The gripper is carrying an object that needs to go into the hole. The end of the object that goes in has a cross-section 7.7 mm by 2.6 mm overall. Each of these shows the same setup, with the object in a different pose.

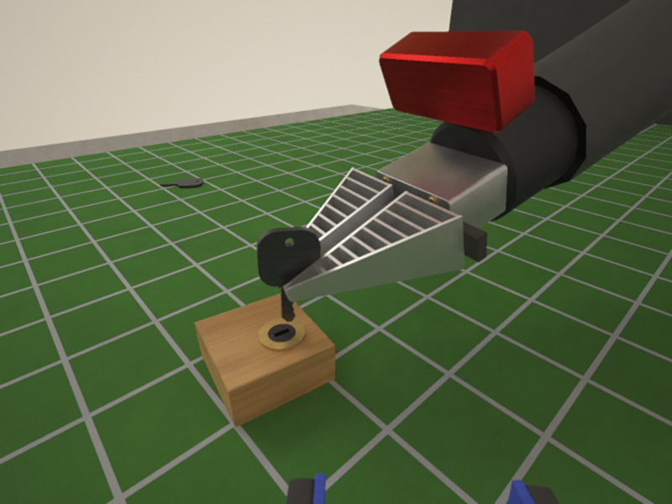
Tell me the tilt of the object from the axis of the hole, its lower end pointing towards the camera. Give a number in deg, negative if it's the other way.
0.5

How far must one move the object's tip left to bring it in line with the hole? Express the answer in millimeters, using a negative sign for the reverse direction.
4
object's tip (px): [289, 320]
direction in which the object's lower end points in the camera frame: [-0.05, 0.88, 0.47]

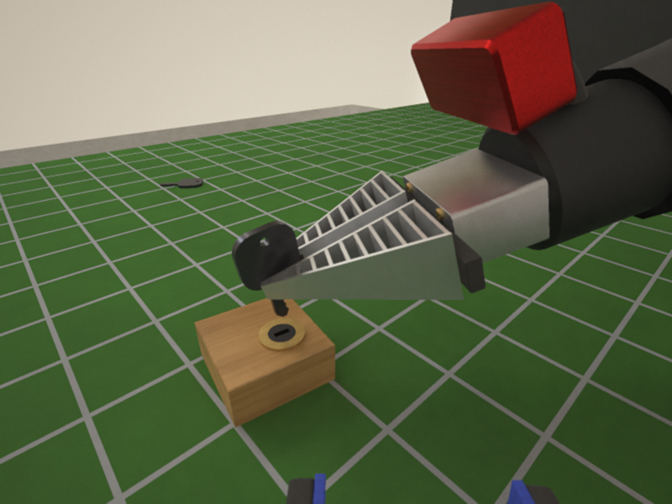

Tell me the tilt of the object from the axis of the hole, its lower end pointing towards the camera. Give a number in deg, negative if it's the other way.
-5.6

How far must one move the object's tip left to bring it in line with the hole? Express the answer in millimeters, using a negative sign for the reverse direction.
2
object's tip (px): [283, 314]
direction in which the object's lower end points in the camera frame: [0.12, 0.80, 0.58]

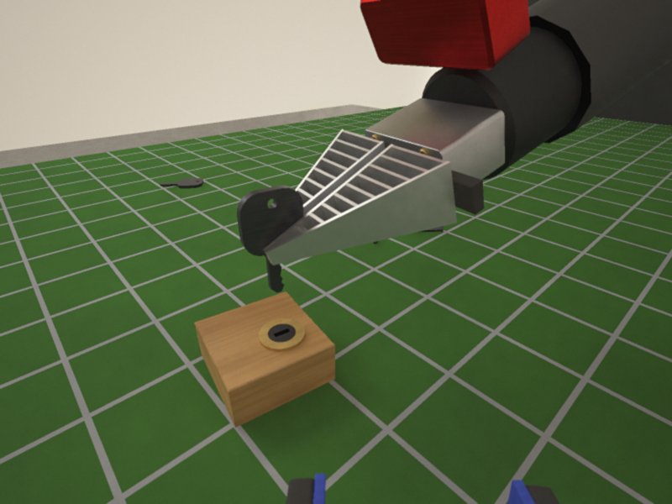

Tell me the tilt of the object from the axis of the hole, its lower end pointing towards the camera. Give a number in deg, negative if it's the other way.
0.0

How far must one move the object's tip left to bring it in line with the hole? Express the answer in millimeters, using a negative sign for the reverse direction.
0
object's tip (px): [278, 290]
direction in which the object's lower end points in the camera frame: [0.00, 0.87, 0.49]

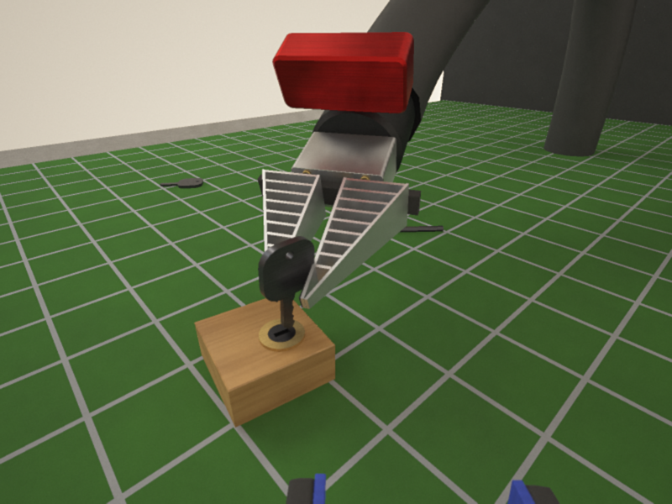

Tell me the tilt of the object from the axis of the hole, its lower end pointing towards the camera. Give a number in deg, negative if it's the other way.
-4.7

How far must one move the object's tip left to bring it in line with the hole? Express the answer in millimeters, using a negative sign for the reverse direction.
4
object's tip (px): [288, 326]
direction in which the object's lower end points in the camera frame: [-0.05, 0.83, 0.55]

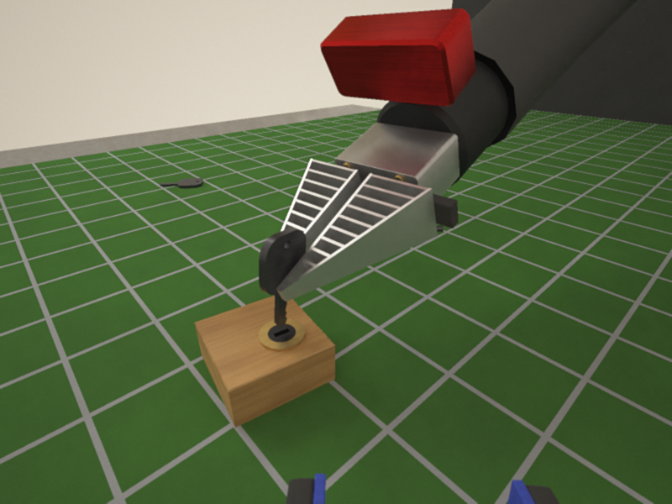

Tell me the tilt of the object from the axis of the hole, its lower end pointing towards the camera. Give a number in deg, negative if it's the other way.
2.7

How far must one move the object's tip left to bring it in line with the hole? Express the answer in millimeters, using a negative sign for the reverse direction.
0
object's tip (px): [281, 325]
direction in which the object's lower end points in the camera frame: [-0.09, 0.90, 0.43]

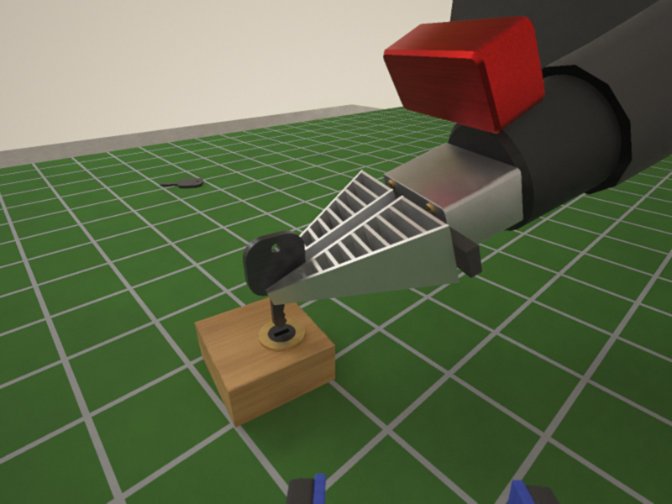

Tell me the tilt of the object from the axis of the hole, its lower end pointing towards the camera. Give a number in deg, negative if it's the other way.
0.2

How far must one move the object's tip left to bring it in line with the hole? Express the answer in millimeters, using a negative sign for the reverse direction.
0
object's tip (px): [281, 325]
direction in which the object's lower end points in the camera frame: [0.00, 0.87, 0.48]

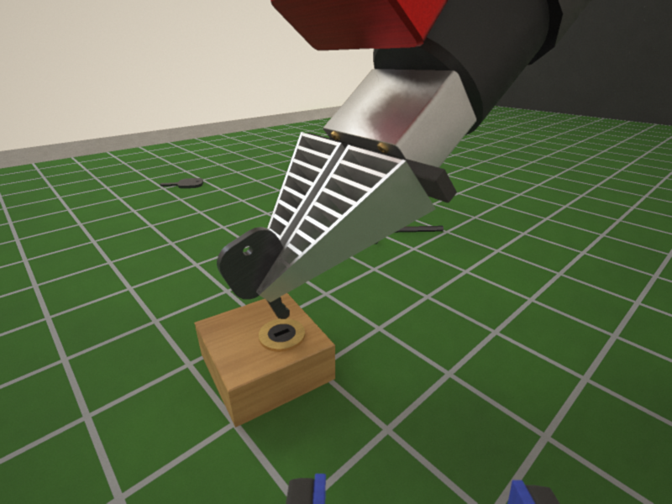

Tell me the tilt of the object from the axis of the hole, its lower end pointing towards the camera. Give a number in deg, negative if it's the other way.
-7.1

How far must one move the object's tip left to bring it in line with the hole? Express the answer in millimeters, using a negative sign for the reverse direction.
3
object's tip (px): [286, 316]
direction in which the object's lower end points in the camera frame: [0.31, 0.74, 0.60]
